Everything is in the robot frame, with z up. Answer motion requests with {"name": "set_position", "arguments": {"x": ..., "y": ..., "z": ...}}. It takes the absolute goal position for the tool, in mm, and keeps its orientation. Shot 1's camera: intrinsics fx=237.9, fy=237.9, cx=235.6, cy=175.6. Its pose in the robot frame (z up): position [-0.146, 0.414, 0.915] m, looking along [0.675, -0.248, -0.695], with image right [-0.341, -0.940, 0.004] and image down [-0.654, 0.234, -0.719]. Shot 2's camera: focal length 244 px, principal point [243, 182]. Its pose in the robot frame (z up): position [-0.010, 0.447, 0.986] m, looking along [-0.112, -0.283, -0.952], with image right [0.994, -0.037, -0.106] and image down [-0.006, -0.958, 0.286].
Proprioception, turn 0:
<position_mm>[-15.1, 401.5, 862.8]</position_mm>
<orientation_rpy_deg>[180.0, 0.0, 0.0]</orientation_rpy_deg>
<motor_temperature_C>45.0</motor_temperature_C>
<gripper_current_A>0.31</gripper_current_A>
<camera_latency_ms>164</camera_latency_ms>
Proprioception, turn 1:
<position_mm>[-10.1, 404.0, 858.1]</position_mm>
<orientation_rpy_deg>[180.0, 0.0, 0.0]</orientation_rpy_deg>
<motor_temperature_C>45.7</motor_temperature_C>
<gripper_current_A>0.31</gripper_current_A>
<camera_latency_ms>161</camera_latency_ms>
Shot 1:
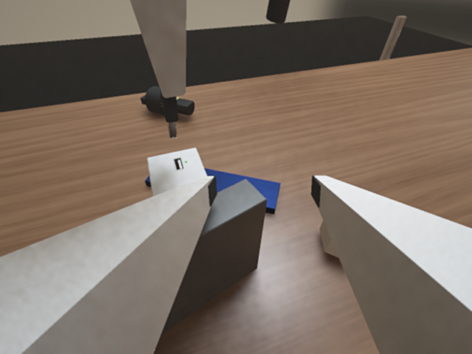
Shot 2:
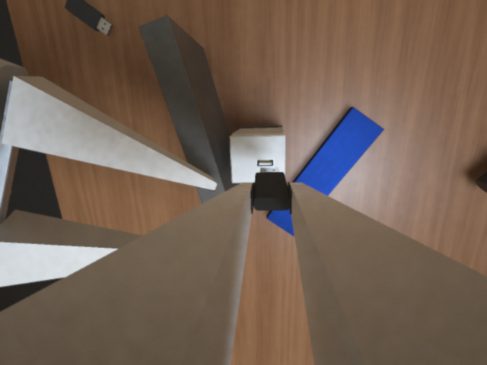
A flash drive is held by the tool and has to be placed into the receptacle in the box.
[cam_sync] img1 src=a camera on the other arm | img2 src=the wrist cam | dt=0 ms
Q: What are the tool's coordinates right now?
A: [-10.1, 404.0, 858.1]

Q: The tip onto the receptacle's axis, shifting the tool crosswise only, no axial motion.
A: {"name": "set_position", "arguments": {"x": -13.2, "y": 404.2, "z": 858.1}}

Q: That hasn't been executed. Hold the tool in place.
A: {"name": "set_position", "arguments": {"x": -10.1, "y": 404.0, "z": 858.1}}
